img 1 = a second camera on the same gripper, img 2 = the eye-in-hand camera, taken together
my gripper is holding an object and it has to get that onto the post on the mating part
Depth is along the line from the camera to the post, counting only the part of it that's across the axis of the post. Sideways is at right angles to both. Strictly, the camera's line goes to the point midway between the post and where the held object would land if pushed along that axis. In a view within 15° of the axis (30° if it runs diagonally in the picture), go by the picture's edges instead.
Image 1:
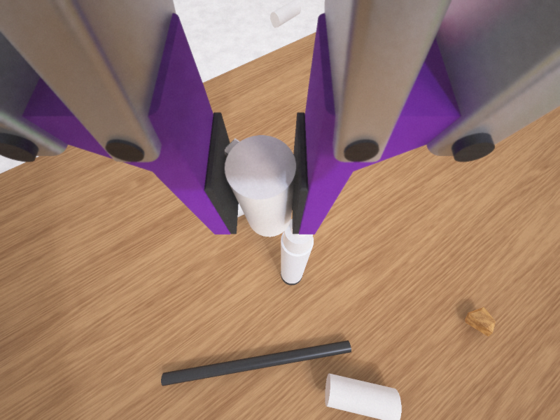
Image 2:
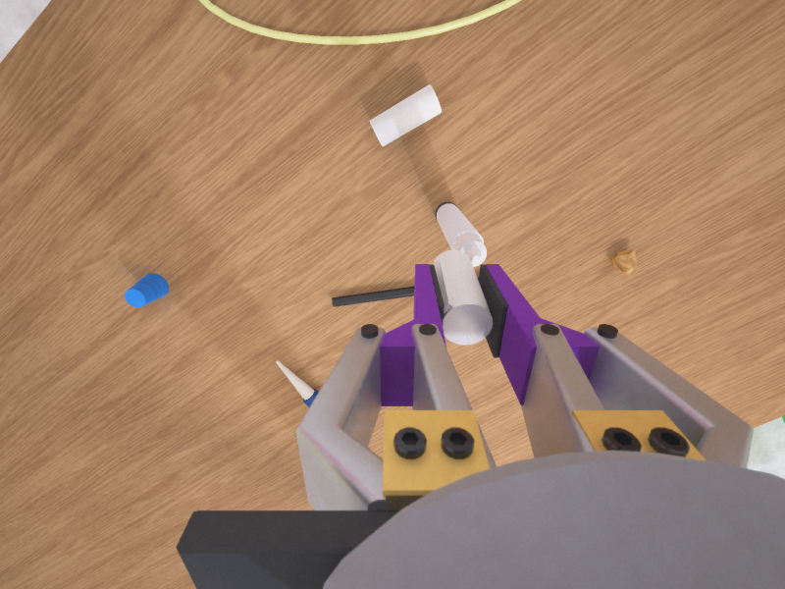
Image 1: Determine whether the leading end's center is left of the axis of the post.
Yes
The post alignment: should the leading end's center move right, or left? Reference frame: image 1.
Right
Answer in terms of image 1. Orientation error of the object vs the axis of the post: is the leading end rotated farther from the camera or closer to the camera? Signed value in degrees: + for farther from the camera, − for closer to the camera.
+8
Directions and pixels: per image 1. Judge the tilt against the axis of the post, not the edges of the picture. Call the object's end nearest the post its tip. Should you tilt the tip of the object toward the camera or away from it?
toward
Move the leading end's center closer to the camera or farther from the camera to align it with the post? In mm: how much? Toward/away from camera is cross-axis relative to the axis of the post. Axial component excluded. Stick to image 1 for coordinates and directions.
Farther, 1.0 mm
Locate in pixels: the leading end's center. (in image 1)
(269, 215)
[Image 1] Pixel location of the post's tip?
(300, 222)
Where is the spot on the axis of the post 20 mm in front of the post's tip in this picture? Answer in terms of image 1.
(304, 200)
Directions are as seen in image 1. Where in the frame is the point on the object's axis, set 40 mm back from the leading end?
(260, 168)
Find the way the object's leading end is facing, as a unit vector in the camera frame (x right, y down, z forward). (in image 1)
[0.01, 0.31, 0.95]
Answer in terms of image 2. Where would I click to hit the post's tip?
(477, 260)
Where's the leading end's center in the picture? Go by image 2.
(451, 267)
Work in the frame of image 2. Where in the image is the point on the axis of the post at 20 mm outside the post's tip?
(487, 276)
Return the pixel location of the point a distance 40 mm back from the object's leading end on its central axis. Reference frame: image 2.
(466, 322)
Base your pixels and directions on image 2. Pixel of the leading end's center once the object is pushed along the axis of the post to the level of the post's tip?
(449, 261)
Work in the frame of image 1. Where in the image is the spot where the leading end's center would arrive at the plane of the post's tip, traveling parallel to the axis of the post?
(270, 223)
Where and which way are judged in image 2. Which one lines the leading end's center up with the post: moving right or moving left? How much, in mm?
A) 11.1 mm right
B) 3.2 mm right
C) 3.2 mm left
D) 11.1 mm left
A
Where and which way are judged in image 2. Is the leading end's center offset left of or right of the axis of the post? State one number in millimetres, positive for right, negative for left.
-11.1
